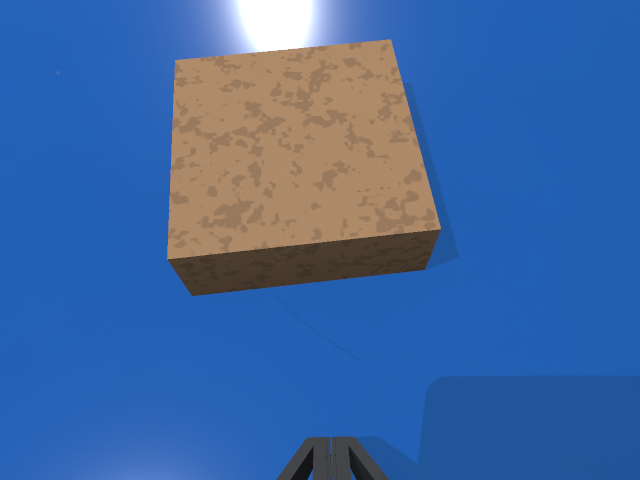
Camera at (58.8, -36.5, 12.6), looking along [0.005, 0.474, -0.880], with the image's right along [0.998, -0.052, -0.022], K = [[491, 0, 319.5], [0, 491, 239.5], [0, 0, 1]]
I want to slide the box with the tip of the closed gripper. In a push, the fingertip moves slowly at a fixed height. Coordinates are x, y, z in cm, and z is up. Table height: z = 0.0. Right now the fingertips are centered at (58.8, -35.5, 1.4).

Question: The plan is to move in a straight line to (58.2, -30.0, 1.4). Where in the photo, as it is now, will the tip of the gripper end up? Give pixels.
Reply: (295, 225)

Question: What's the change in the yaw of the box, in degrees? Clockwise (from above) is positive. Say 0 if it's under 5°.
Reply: 0

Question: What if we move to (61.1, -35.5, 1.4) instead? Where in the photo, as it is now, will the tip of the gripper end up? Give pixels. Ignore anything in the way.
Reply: (439, 439)

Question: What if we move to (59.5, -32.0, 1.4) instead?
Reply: (347, 292)
